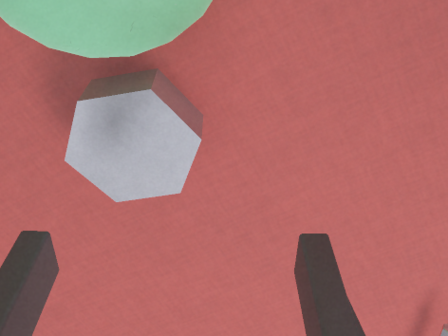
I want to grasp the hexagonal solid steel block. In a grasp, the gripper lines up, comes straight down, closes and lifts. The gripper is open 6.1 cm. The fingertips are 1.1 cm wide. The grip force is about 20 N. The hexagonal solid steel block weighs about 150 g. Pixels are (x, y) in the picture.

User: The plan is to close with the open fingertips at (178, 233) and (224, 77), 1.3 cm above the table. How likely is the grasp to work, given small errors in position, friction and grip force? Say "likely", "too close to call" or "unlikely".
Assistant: too close to call
